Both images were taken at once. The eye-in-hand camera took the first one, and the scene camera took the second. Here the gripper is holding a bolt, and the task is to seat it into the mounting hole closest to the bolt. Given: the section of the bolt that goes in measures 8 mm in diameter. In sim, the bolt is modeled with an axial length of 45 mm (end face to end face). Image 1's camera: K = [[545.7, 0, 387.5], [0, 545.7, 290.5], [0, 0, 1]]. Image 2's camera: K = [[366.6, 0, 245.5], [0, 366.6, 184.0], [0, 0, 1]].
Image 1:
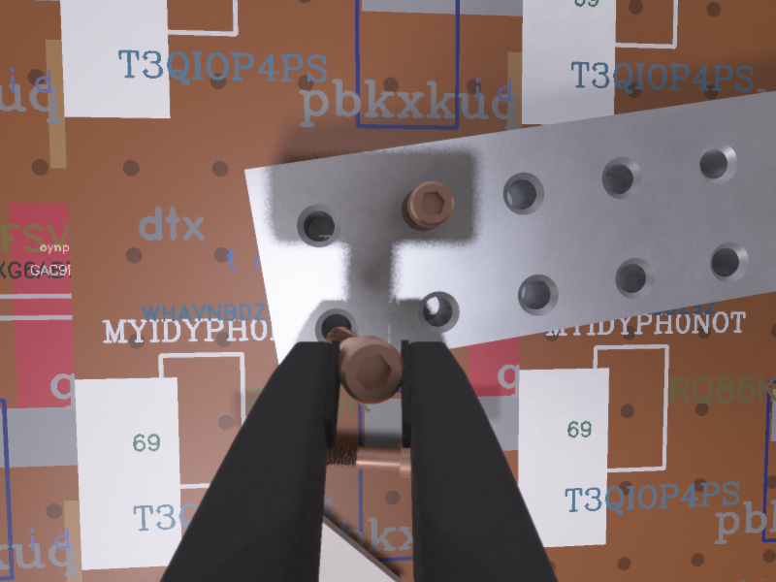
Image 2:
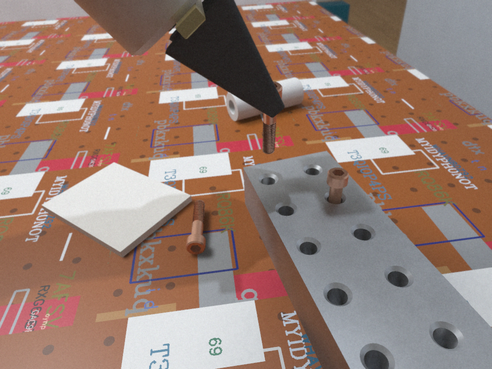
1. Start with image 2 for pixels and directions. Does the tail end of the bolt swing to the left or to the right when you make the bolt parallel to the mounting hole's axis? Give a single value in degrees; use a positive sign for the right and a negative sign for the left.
-2
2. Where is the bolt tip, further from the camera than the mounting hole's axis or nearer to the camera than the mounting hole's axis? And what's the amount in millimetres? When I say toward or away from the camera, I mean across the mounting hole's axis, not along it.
Nearer, 1.2 mm
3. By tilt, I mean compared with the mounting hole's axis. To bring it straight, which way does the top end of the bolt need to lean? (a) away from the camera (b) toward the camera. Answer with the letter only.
a
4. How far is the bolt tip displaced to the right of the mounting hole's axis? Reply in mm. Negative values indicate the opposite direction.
+0.2
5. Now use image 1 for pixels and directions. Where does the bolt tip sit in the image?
x=340, y=340
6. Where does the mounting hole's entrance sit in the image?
x=336, y=329
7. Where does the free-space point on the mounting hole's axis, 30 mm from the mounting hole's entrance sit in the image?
x=335, y=344
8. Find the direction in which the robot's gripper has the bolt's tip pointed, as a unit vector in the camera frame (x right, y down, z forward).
[-0.23, -0.04, 0.97]
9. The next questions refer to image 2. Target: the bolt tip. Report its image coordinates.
x=268, y=150
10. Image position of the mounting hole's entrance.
x=268, y=179
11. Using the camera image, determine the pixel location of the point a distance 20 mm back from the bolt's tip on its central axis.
x=269, y=124
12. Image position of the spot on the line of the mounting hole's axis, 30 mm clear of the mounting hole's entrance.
x=268, y=139
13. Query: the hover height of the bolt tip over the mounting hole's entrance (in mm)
23.0 mm
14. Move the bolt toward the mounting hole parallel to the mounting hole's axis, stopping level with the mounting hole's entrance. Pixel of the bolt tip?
x=268, y=180
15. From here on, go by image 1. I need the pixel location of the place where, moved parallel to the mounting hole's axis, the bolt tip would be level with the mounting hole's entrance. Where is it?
x=340, y=330
